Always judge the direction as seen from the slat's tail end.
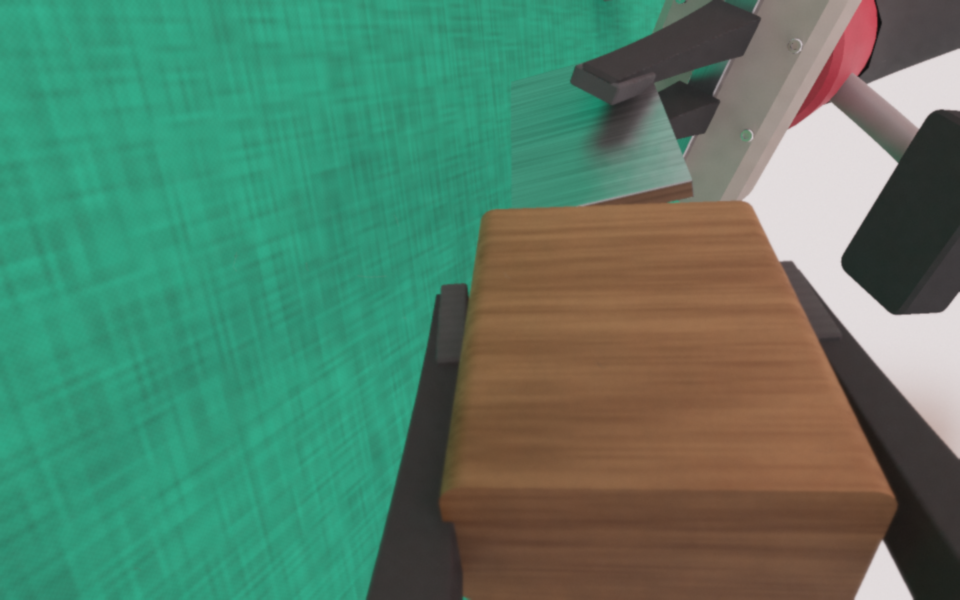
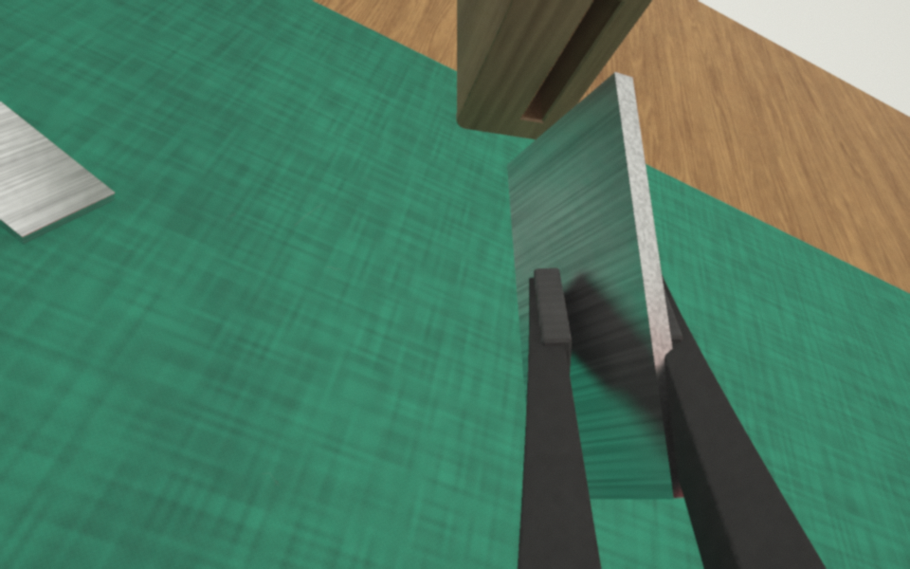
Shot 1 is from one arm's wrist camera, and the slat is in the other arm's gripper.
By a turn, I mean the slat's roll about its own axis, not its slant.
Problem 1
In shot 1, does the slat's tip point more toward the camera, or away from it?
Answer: Toward
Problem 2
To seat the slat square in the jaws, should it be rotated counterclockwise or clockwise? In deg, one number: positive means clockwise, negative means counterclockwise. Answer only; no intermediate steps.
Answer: -31
